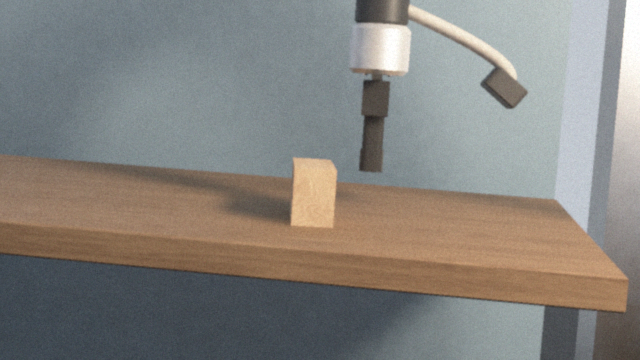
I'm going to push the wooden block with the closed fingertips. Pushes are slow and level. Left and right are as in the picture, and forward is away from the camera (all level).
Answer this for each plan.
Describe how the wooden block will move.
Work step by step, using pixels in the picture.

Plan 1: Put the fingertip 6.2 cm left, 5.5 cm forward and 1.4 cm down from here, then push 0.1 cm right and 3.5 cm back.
Center of mass: [311, 190]
Path: [309, 175] to [310, 178]
The line of the push goes through the center of mass.
That leaves almost no lever to turn it.
Answer: It slides along with almost no turn.
